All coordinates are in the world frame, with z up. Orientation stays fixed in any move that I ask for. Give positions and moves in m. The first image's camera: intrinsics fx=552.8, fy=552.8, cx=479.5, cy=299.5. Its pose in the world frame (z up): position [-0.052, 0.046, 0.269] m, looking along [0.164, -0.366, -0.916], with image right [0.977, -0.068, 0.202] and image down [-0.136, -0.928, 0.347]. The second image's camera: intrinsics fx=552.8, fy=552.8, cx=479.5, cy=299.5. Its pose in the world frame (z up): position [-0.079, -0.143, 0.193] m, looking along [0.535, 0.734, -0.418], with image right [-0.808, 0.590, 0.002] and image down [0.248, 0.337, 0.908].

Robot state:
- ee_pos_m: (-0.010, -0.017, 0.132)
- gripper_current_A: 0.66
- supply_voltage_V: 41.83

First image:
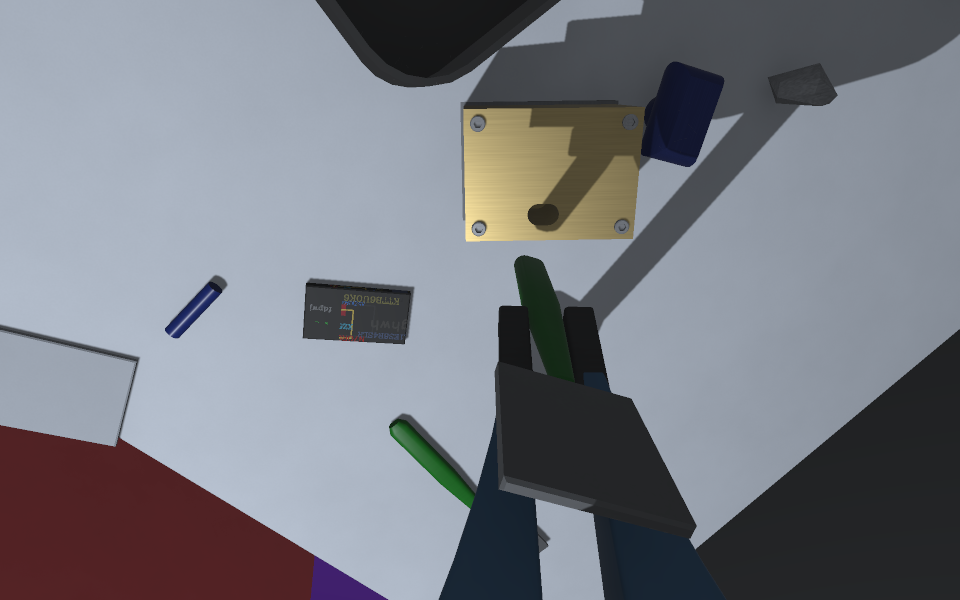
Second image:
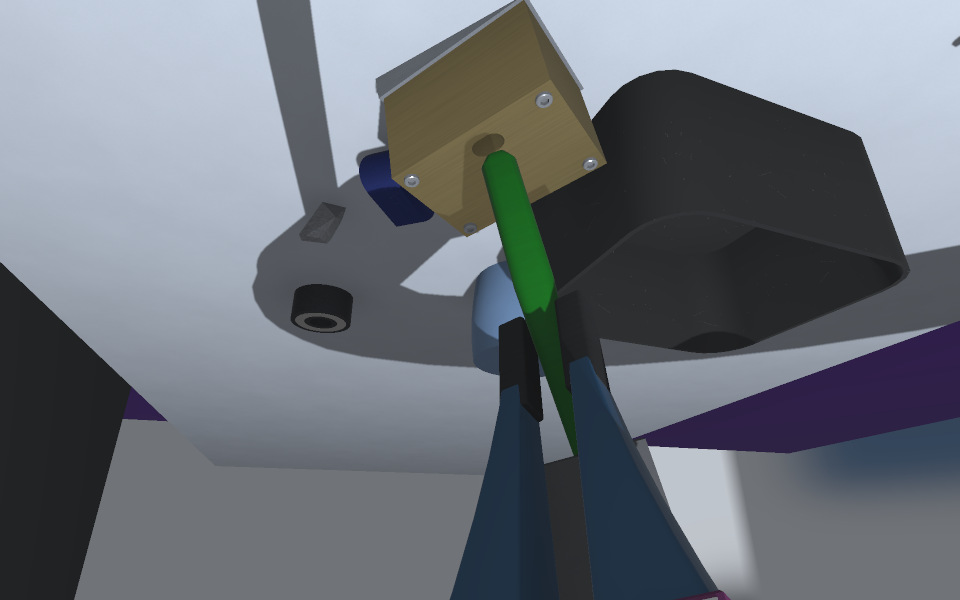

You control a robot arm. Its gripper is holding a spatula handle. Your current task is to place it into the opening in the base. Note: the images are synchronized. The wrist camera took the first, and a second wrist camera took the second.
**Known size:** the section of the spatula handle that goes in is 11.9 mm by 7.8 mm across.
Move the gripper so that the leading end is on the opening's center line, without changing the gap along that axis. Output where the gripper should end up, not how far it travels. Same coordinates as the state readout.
(-0.001, -0.003, 0.133)
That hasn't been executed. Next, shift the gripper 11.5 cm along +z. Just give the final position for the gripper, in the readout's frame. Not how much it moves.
(-0.010, -0.017, 0.247)
